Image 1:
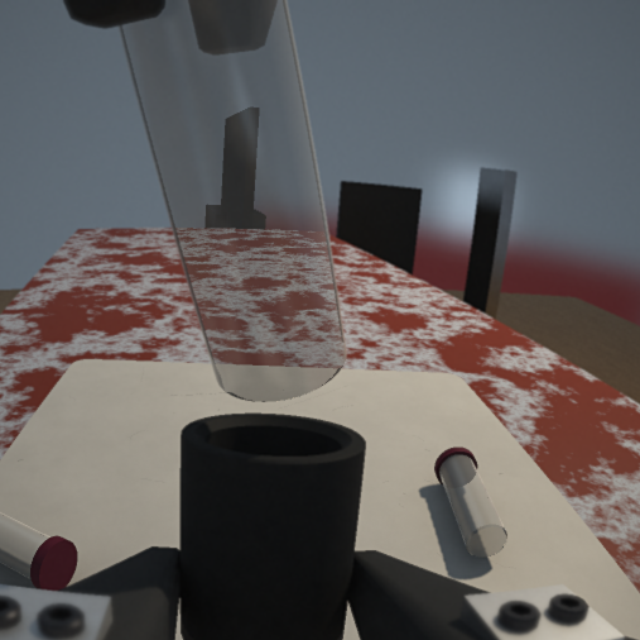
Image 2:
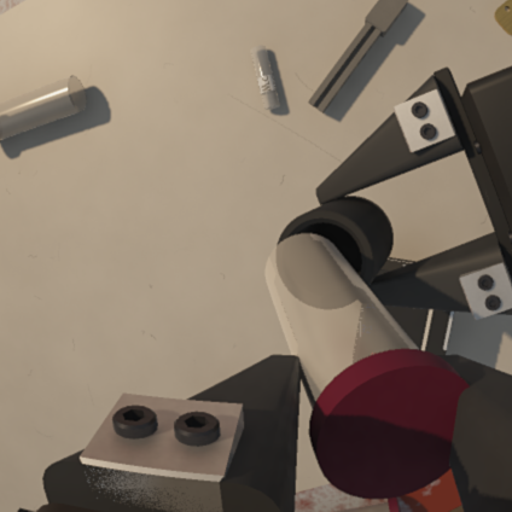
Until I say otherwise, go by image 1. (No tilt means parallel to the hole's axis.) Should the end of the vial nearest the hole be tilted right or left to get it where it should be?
left
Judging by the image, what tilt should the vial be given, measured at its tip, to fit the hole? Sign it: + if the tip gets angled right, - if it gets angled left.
-14°
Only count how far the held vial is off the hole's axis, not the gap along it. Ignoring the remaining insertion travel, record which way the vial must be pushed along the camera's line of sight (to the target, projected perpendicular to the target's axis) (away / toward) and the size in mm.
Toward, 2.7 mm
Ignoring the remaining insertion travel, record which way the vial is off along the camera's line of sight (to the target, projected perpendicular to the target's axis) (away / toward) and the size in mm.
Away, 2.7 mm
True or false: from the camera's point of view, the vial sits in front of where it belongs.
False
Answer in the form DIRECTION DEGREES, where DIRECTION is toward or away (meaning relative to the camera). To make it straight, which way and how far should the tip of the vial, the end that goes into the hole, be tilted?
toward 26
